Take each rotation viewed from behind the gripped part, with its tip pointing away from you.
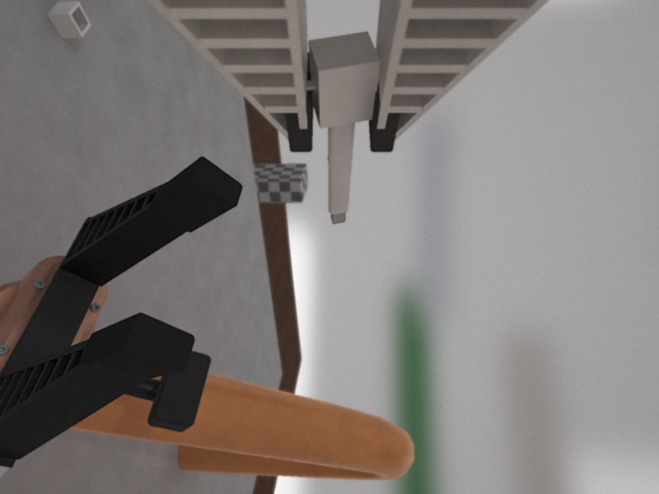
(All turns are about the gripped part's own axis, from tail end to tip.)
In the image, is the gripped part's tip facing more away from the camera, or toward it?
away
